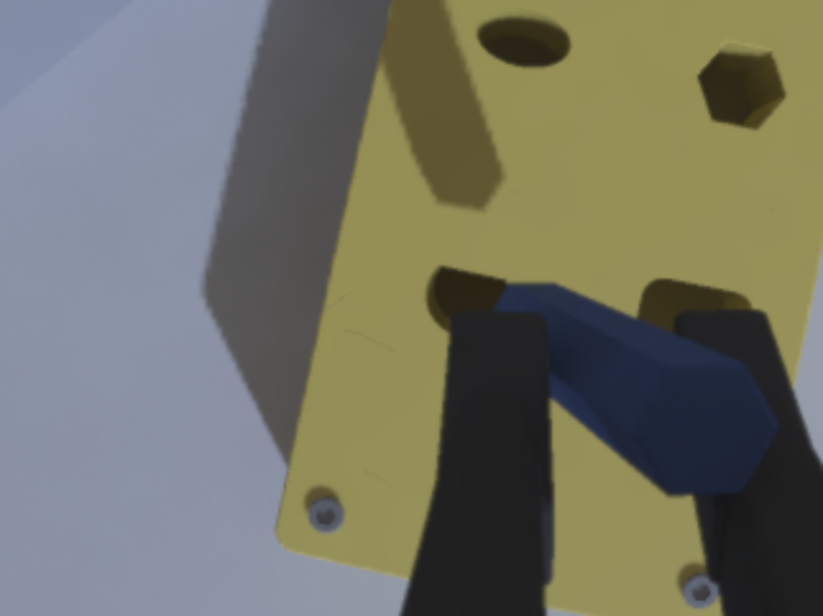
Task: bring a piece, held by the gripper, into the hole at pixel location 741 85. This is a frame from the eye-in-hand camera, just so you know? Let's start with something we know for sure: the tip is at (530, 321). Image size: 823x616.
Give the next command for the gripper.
Swing the piece's back end 9° left and 3° up in the image, pivoting on its tip. Turn it 12° clockwise, as seen from its back end. Shift the piece 24 mm right and 26 mm up in the image. Then guide it straight in.
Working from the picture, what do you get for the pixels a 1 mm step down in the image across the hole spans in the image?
8.7
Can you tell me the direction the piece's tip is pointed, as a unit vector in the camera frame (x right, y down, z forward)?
[-0.16, 0.09, 0.98]
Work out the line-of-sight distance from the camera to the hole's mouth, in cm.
15.3 cm
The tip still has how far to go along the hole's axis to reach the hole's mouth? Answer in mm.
Unclear from nearly end-on: probably 1 to 17 mm. A side view would help.
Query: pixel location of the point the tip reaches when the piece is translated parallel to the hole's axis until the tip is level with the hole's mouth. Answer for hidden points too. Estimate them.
(527, 314)
